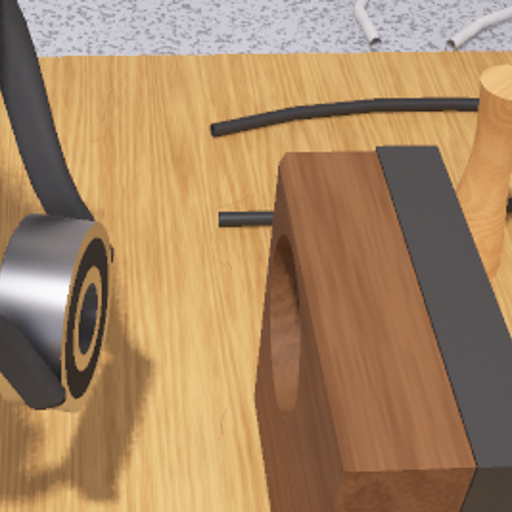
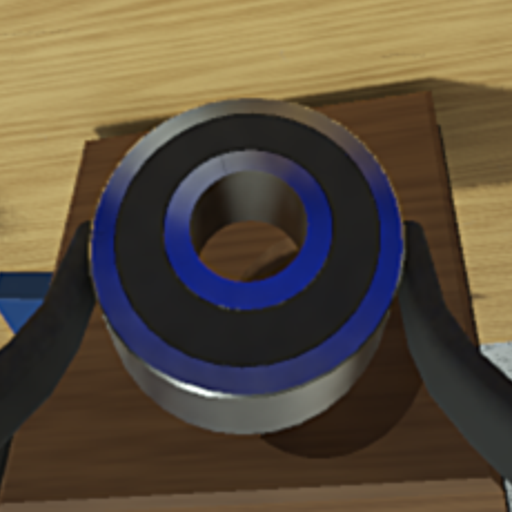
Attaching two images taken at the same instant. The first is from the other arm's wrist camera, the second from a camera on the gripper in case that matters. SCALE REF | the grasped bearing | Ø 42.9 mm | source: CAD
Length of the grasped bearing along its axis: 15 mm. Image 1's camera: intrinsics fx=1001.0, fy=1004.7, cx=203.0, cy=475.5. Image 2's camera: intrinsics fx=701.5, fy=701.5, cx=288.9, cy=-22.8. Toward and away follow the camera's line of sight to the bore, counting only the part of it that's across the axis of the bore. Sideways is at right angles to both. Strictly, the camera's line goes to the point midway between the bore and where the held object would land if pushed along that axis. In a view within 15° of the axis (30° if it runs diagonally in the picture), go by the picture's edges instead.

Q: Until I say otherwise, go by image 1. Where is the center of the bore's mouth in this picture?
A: (283, 329)

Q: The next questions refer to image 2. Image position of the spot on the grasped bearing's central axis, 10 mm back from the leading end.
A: (249, 240)

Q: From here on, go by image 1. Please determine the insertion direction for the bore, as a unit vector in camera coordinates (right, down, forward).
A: [1.00, -0.04, 0.07]

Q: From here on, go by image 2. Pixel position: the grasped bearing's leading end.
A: (249, 270)

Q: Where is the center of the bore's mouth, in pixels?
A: (321, 331)

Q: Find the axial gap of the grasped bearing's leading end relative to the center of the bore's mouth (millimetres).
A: 46 mm

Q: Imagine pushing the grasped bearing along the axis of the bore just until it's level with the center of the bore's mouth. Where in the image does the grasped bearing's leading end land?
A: (313, 367)

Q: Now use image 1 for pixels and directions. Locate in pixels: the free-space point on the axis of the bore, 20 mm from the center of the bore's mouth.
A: (199, 331)

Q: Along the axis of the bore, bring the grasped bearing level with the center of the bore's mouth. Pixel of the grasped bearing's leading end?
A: (287, 313)

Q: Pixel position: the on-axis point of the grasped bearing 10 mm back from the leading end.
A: (45, 312)

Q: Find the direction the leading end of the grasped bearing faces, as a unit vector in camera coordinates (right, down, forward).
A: [0.98, 0.17, -0.10]

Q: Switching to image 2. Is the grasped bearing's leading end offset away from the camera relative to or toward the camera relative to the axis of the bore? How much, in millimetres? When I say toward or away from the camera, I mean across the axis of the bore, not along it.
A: toward, 5 mm

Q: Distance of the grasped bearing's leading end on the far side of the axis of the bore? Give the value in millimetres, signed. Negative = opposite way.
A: -5

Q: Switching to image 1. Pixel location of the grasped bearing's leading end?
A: (88, 319)

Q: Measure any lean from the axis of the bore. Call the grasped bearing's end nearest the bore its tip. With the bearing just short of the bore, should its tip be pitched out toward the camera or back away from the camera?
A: Back away from the camera

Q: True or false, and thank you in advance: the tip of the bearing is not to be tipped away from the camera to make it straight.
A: False
